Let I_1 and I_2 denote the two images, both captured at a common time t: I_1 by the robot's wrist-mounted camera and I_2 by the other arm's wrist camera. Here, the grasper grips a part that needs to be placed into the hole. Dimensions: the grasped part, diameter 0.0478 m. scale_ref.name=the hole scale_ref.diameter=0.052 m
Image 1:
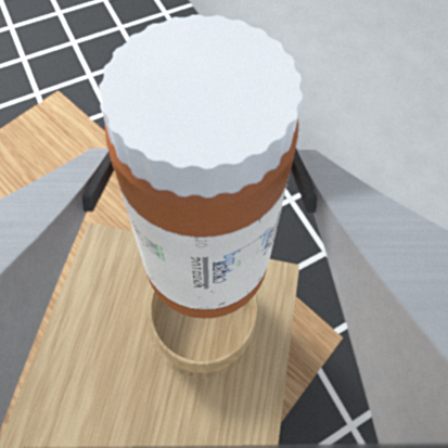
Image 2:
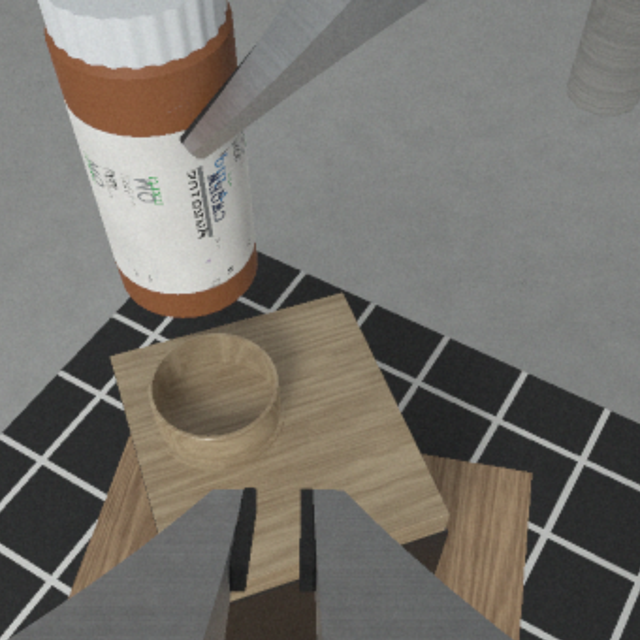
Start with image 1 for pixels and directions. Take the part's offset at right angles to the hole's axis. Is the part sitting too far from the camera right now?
No
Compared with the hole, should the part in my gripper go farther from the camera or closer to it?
It should go farther from the camera.
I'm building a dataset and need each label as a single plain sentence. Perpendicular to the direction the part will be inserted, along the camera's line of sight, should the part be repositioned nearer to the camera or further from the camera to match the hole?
It should be repositioned further from the camera.
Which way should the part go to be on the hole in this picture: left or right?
left
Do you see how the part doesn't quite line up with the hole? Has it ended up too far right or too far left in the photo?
It's ended up too far right.
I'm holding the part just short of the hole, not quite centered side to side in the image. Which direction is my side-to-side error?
Rightward.
